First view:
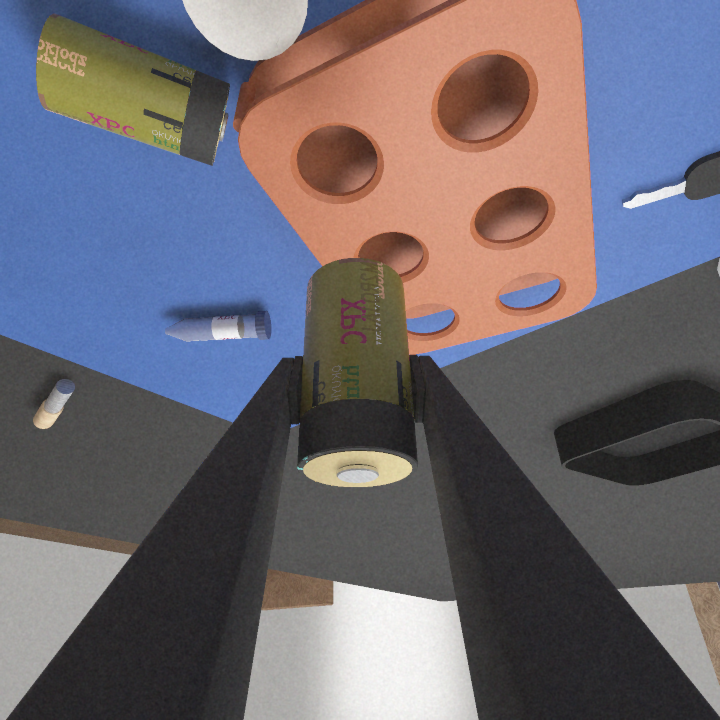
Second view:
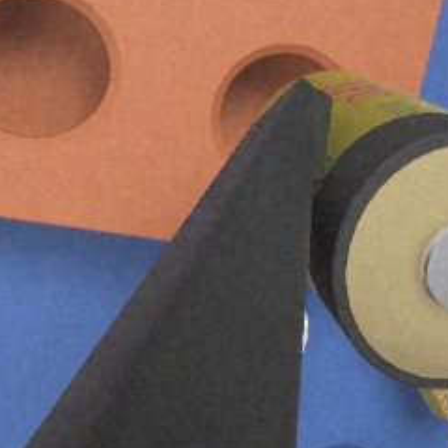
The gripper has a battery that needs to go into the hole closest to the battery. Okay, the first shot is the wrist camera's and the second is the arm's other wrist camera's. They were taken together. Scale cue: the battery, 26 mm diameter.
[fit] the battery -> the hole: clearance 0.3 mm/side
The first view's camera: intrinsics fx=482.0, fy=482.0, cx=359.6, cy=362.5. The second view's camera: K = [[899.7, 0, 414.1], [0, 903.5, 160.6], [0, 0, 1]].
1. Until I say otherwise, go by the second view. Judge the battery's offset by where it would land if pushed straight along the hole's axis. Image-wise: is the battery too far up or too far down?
Too far up
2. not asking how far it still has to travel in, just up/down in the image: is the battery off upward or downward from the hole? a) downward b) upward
b
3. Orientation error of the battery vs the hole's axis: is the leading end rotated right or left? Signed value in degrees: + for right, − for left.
0
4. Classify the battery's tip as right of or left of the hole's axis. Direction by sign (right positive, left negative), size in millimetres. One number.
-4.4
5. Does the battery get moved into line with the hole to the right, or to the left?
right
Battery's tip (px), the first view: [355, 290]
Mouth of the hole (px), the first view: [337, 166]
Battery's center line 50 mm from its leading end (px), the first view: [357, 470]
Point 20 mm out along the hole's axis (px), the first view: [336, 208]
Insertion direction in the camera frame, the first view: [-0.02, -0.85, 0.52]
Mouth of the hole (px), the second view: [286, 119]
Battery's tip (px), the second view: [331, 158]
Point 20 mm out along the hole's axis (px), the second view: [309, 137]
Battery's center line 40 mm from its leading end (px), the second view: [427, 234]
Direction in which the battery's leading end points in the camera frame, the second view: [-0.34, -0.20, 0.92]
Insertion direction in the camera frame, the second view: [-0.34, -0.21, 0.92]
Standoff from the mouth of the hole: 52.7 mm
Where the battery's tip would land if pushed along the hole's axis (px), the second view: [264, 105]
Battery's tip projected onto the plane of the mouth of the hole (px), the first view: [353, 165]
